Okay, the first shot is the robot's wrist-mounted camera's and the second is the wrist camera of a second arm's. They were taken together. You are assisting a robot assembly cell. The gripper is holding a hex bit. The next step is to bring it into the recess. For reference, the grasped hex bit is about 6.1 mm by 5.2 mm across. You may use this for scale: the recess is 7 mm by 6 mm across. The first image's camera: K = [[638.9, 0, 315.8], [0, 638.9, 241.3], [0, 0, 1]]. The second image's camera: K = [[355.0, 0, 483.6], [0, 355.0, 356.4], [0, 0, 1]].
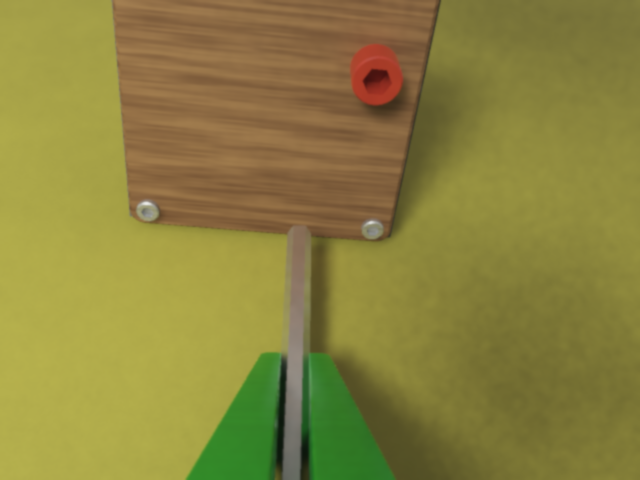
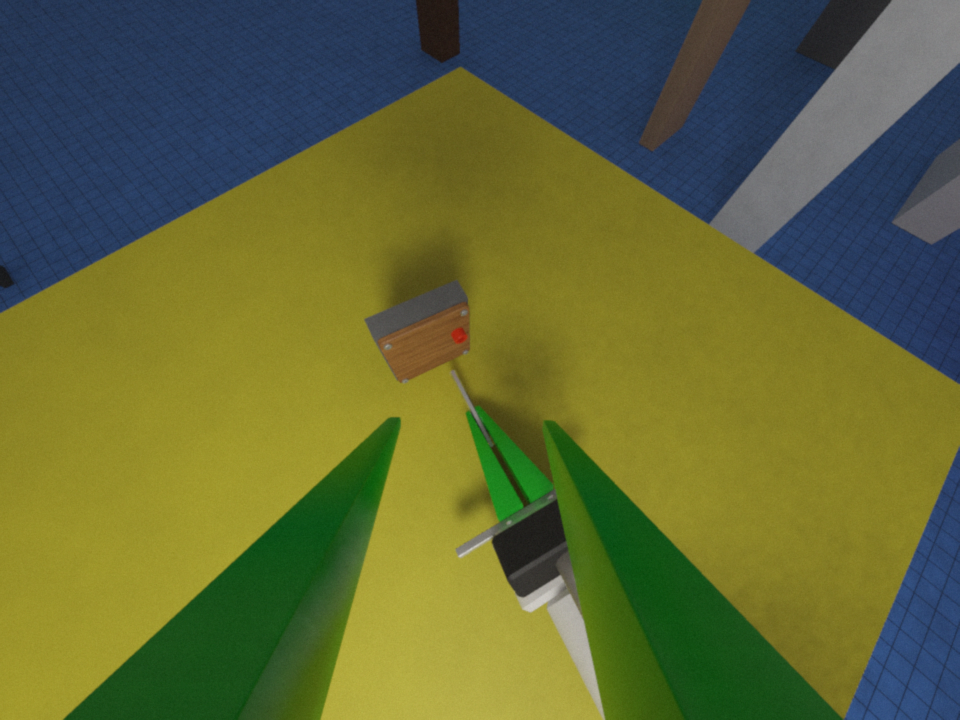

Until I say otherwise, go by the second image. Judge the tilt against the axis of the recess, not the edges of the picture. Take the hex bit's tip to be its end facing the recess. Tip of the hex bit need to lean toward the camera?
No
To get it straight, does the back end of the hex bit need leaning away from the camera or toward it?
Toward the camera
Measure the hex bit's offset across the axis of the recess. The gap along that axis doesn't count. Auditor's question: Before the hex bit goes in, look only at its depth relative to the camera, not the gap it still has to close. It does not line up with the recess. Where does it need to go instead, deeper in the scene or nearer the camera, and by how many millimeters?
Nearer the camera, 36.4 mm
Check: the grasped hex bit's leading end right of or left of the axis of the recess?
left
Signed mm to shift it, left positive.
-20.4 mm
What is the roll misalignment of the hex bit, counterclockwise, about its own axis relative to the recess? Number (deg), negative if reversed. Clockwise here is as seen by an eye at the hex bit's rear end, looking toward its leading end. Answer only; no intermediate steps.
3.7
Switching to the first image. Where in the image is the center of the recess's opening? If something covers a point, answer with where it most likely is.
(377,82)
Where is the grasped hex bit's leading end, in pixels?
(299,232)
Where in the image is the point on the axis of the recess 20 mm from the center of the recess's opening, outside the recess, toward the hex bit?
(385,120)
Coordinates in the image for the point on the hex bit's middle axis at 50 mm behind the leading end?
(293,397)
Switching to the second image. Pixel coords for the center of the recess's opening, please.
(461,339)
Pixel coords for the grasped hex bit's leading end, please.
(452,371)
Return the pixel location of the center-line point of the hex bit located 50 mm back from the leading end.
(477,419)
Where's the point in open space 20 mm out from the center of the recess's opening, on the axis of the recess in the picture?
(472,359)
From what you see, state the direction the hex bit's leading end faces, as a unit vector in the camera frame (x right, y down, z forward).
[-0.47, -0.84, 0.26]
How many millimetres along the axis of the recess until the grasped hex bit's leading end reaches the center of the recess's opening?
6.7 mm
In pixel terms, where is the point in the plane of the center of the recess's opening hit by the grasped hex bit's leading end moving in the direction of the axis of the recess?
(448,365)
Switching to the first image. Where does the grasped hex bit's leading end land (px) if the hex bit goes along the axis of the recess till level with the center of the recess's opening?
(299,217)
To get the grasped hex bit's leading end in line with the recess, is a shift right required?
yes
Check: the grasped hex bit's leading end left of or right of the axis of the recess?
left
